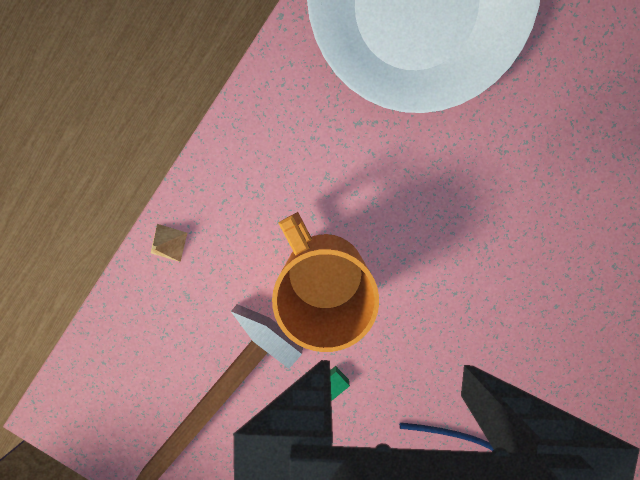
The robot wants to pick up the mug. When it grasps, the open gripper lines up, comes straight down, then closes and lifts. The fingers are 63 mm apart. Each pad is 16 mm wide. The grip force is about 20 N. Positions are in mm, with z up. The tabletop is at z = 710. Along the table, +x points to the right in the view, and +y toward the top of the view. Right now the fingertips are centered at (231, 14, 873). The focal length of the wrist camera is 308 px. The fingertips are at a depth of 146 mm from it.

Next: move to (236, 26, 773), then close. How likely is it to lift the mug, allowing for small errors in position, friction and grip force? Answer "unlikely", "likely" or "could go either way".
likely

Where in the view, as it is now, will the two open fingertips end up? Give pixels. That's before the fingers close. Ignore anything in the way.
(334, 288) and (414, 291)

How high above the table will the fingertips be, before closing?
63 mm

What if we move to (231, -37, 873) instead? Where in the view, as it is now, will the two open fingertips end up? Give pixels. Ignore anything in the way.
(328, 469) and (455, 474)

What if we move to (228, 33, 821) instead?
(323, 300) and (423, 303)

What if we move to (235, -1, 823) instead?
(333, 352) and (432, 355)

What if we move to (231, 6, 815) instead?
(328, 335) and (422, 339)

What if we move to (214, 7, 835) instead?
(300, 350) and (405, 353)

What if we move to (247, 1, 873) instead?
(363, 401) and (494, 405)

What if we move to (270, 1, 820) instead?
(387, 347) and (485, 350)

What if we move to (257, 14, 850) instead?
(377, 352) and (492, 355)
